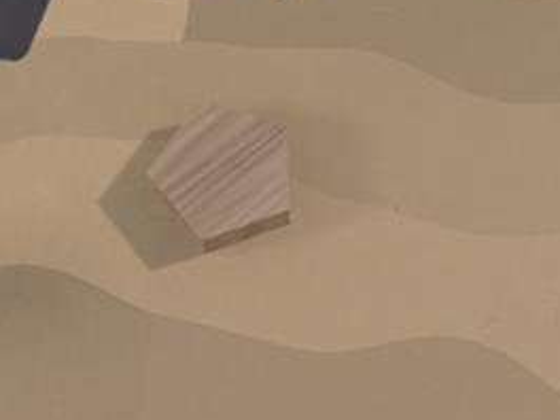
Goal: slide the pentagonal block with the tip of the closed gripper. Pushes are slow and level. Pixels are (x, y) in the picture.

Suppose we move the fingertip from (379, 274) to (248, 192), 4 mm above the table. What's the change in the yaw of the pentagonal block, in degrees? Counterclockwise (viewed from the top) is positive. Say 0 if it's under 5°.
0

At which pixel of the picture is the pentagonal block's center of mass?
(225, 176)

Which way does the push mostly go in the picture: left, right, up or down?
left
